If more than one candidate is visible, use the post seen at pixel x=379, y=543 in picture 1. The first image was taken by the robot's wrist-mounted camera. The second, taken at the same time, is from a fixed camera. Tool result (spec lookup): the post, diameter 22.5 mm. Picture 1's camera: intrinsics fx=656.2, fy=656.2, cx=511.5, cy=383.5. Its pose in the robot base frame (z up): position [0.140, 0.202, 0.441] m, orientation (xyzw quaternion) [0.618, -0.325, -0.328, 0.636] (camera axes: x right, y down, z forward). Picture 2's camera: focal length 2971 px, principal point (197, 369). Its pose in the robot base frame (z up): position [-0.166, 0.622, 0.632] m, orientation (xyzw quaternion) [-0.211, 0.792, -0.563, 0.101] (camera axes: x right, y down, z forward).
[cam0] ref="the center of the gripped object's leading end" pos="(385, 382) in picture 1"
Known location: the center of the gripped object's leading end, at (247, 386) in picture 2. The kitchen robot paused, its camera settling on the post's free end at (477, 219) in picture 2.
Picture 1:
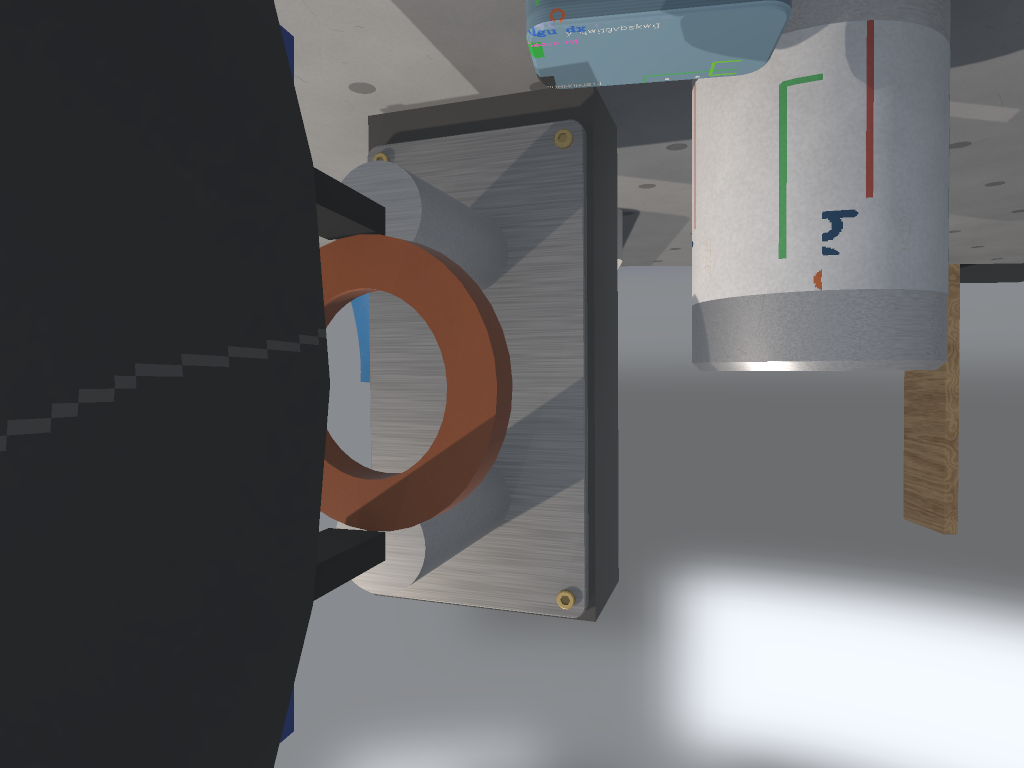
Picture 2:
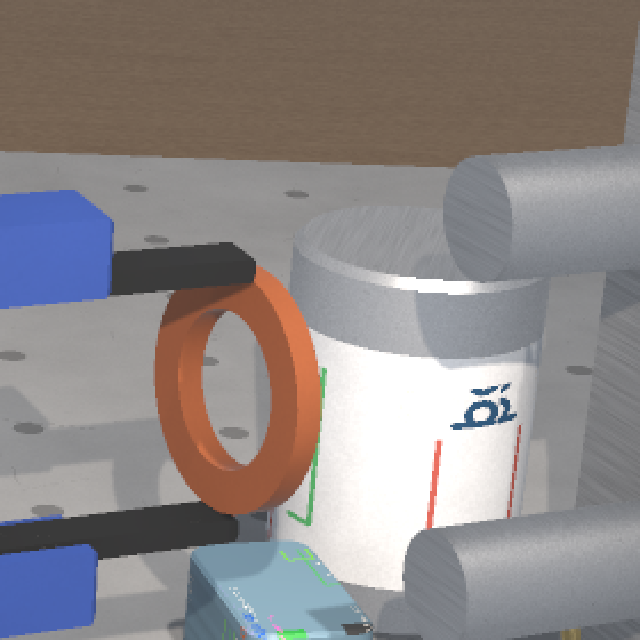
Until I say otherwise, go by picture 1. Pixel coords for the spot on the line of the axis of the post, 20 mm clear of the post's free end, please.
(324, 570)
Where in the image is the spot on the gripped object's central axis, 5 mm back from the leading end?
(365, 384)
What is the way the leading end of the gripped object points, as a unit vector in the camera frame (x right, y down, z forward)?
[0.42, -0.07, 0.90]
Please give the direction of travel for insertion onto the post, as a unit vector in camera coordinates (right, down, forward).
[0.33, -0.02, 0.94]
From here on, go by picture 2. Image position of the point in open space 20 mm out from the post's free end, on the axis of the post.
(380, 227)
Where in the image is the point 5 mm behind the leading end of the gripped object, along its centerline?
(225, 389)
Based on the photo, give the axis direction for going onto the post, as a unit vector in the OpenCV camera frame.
[0.89, -0.09, 0.46]
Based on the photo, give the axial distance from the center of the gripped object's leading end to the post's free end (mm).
32
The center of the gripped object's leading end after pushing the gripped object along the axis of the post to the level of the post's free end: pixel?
(397, 370)
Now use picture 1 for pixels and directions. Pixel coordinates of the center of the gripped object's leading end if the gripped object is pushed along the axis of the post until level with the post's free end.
(463, 379)
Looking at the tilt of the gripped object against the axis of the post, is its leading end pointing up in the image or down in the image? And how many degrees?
1° up
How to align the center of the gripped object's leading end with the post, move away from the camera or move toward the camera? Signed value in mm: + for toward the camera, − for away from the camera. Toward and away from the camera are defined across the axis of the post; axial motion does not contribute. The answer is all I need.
-30
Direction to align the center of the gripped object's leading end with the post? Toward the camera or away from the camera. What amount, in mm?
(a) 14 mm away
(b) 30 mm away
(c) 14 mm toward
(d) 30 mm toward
b
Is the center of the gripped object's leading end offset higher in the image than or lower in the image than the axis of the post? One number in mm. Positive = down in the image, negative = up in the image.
-28
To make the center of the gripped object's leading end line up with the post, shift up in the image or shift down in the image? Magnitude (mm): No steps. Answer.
28 mm down
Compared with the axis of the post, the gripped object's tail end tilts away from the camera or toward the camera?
away
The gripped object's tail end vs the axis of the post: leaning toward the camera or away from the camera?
away
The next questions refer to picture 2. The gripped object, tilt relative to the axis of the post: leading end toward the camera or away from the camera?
away
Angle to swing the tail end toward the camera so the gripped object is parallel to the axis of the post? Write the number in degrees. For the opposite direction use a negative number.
-6
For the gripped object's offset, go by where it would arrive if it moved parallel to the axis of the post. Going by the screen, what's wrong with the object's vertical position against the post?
It's low
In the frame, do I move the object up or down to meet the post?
up
